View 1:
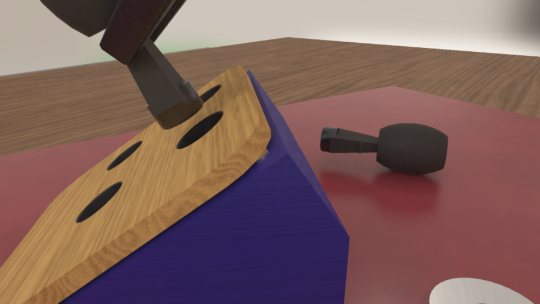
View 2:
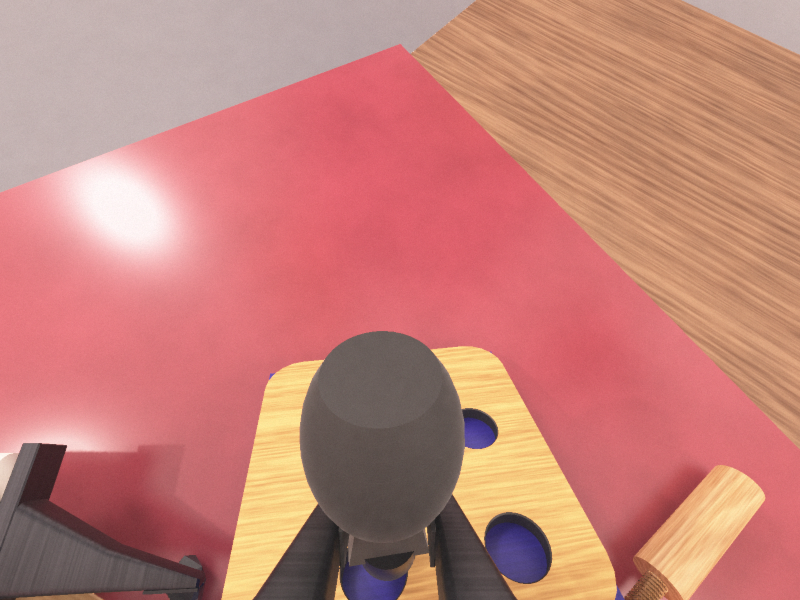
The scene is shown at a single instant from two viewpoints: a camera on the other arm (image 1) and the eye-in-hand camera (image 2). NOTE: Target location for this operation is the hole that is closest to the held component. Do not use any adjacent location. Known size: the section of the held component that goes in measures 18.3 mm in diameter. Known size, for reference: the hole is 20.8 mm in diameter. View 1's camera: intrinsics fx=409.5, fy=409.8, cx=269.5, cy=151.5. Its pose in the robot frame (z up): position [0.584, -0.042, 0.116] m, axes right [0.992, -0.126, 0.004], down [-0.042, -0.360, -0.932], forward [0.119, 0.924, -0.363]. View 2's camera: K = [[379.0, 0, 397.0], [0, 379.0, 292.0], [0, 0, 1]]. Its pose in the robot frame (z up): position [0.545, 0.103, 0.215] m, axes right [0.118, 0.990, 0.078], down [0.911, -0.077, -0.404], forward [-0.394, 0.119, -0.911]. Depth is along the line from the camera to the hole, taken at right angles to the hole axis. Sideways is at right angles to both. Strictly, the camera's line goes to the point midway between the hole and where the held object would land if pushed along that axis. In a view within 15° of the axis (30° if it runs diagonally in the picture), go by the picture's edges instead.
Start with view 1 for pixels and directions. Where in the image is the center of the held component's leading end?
(183, 116)
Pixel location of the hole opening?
(199, 129)
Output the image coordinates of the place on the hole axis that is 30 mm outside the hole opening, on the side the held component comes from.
(144, 62)
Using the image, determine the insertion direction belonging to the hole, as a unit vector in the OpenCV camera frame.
[0.56, 0.74, 0.37]
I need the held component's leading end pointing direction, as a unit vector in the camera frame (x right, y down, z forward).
[0.47, 0.79, 0.39]
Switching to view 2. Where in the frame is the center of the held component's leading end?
(387, 547)
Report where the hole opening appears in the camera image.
(373, 569)
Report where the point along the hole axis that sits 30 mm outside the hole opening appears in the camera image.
(369, 518)
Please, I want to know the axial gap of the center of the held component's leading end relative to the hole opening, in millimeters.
6.6 mm
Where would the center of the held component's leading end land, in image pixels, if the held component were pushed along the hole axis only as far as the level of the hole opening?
(388, 557)
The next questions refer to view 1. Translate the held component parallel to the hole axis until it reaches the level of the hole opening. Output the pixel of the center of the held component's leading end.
(194, 129)
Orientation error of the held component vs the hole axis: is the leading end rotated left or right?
left
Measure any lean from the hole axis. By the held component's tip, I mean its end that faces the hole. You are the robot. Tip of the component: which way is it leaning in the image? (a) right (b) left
b
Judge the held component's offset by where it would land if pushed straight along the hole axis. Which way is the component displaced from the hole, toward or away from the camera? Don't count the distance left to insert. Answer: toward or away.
away
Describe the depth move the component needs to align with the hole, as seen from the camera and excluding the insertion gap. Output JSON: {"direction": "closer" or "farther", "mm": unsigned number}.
{"direction": "closer", "mm": 5.3}
